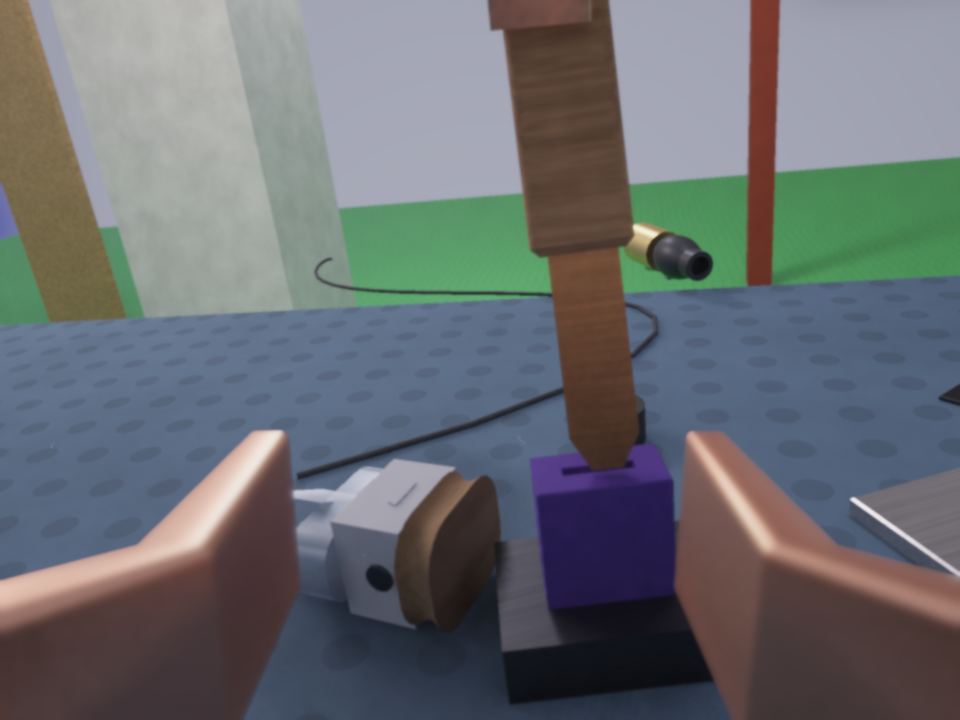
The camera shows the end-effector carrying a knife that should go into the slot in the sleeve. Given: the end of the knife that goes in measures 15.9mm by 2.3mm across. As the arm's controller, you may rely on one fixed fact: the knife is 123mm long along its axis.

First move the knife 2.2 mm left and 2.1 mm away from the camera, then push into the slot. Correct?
No. Swing the knife's rear end 3° right and 16° towards the camera, pivoting on its lower end. Twist it 6° counterclockwise, as seen from its rear end. Then make that move, and guide it straight in.

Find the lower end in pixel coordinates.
[607, 468]

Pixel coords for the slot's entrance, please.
[598, 467]

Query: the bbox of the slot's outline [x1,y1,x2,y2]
[560, 459, 636, 476]

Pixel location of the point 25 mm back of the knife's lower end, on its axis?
[595, 361]

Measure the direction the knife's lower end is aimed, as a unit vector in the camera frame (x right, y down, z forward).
[0.13, 0.99, 0.09]

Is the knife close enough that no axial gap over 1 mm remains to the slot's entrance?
Yes

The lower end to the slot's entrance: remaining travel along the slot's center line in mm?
1.0 mm

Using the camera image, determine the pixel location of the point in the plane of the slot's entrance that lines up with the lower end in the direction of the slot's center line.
[608, 472]

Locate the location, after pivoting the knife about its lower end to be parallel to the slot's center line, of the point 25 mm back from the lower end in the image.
[601, 369]
